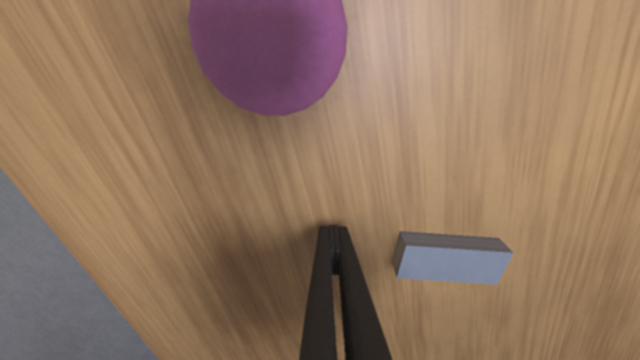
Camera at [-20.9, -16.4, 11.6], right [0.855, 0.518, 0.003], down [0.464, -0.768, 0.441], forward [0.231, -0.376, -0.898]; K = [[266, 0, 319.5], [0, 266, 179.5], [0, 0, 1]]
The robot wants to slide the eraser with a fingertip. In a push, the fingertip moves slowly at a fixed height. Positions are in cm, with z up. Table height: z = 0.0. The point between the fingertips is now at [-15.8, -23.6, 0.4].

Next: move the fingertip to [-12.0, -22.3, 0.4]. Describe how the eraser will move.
It slides along with almost no turn.

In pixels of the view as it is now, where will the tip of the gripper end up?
[404, 249]
